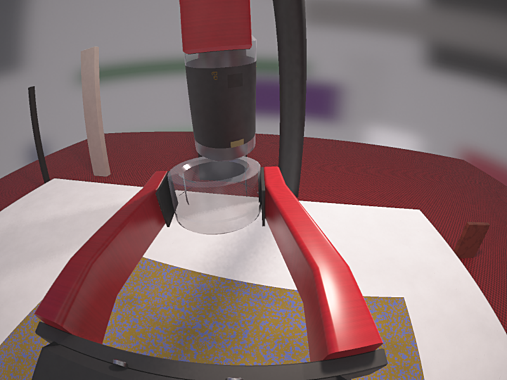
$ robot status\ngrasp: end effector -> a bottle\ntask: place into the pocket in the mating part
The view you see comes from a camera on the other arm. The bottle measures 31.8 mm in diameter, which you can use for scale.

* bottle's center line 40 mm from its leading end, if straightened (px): (221, 71)
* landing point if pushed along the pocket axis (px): (227, 167)
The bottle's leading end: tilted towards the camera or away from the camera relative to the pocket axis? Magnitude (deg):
away, 17°
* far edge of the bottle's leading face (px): (224, 134)
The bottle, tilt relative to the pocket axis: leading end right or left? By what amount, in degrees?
right, 1°
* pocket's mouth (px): (213, 167)
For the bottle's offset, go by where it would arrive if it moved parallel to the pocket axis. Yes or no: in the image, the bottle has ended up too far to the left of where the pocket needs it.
No
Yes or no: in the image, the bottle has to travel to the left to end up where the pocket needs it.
Yes
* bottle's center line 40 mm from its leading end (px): (221, 73)
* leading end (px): (225, 146)
